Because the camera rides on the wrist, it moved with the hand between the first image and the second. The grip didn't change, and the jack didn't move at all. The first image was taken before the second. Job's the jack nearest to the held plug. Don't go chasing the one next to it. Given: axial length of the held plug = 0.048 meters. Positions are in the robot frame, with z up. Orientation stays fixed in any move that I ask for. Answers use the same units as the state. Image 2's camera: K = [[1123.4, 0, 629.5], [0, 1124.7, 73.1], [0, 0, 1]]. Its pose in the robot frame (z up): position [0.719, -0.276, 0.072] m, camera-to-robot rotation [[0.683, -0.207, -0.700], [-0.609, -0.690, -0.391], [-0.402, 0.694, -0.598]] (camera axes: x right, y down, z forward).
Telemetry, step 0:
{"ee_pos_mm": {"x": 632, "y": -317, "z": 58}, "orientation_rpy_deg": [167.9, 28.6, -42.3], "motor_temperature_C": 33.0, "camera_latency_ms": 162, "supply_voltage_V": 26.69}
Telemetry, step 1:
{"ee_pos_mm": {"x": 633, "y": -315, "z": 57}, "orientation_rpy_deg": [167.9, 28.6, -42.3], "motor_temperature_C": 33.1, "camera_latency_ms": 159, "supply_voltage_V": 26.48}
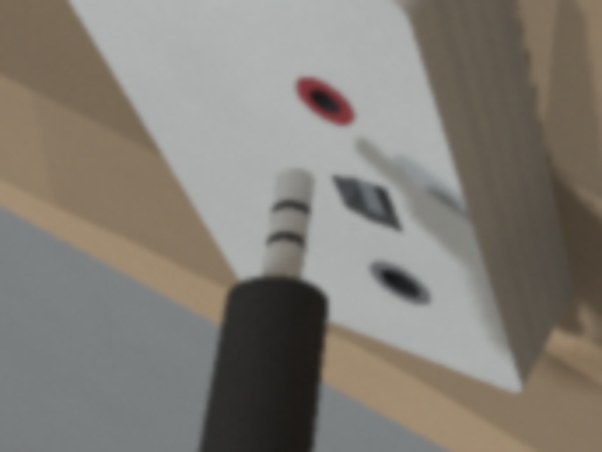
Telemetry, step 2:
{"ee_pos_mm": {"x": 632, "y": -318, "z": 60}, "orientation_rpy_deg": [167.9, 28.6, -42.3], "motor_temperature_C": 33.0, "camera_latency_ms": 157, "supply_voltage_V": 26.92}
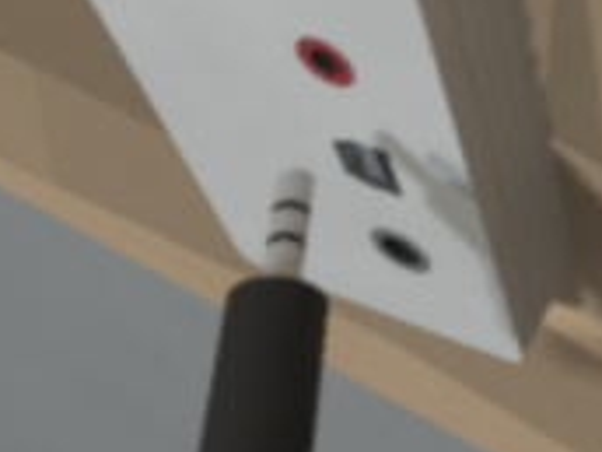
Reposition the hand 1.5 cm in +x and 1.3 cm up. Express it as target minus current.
{"x": 15, "y": 0, "z": 13}
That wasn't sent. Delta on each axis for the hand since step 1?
{"x": -1, "y": -3, "z": 3}
